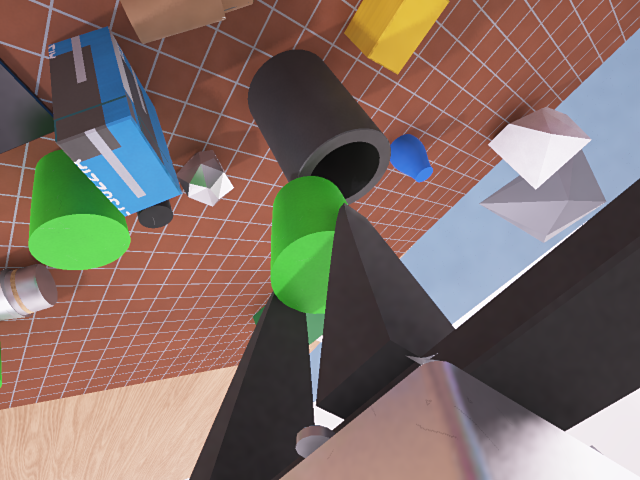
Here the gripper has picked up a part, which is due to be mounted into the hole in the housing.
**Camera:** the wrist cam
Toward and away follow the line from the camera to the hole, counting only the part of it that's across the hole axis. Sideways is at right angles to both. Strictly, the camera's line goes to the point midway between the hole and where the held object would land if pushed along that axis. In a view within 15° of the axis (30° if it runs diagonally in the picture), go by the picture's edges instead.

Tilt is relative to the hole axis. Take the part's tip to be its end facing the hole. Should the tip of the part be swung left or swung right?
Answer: It should be swung left.
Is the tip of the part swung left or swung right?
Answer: It's swung right.
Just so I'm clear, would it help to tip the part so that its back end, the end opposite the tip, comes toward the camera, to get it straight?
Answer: No
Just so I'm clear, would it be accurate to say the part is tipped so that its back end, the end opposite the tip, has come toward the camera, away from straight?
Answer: Yes
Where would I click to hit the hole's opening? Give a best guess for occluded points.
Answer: (344, 174)
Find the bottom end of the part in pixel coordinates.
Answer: (308, 208)
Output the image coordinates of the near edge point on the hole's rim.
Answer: (332, 150)
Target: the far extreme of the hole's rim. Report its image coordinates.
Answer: (354, 194)
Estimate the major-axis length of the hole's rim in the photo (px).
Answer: 80
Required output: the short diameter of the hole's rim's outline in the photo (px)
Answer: 49
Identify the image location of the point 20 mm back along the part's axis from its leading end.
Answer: (315, 237)
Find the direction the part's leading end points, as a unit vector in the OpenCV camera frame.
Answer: [-0.15, -0.58, 0.80]
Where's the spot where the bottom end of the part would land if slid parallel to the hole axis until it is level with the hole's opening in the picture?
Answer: (302, 198)
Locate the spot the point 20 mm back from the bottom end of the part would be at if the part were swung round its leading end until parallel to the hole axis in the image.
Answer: (330, 246)
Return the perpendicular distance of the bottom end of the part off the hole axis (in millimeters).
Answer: 19.6
